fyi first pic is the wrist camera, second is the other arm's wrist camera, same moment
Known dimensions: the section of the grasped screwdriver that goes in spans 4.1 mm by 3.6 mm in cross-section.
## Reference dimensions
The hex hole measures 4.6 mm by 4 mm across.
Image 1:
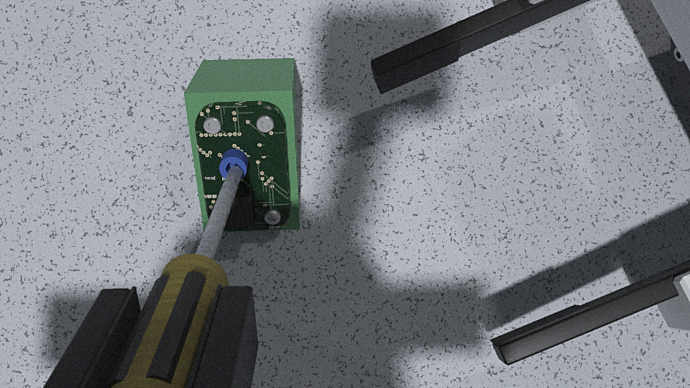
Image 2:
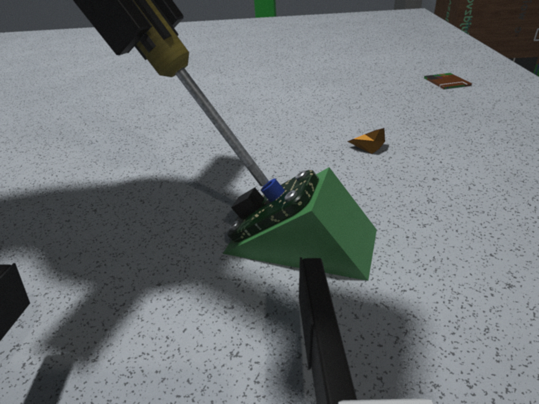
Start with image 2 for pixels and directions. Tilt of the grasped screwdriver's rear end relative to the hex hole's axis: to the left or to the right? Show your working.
Tip at x=265, y=184
50 mm back along its center line: x=185, y=78
If it were straight, that would be at x=180, y=82
The difference has a component of 6.2 px to the right
At about 2.71 px/mm, that's 6.2 / 2.71 = 2.3 mm
Its rear end leans asin(2.3 / 50) = 3° that way, so its tip points to the left
=> right

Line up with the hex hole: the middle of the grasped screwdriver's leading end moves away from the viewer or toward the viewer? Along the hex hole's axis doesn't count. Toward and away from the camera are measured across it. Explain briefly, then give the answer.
Image 2: tip at x=265, y=184, hex hole at x=268, y=184
Image 1: tip at x=235, y=171, hex hole at x=232, y=169
Let g be the gap along the axis, d the offset away from image 2's camera, and s the offset to the right in image 2
s ≈ -0.7 mm
In image 2 it looks 1.0 mm out along the axis: 0.97 g + 0.24 d = 1.0
In image 1 it looks 0.5 mm out along the axis: 0.44 g + 0.72 d - 0.53 s = 0.5
Solving: g = 1.2 mm, d = -0.5 mm
=> away

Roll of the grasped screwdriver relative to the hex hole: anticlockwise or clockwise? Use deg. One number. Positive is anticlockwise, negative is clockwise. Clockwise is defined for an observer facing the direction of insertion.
0

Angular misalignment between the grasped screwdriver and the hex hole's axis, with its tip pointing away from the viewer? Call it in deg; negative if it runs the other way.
-1
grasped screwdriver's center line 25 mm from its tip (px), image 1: x=221, y=211
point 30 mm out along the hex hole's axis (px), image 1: x=219, y=220
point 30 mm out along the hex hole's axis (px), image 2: x=219, y=126
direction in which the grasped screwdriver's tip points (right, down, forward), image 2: [0.59, 0.77, 0.26]
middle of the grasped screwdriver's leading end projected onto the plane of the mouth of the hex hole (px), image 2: x=266, y=186
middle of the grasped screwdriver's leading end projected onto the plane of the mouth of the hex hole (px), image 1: x=236, y=169
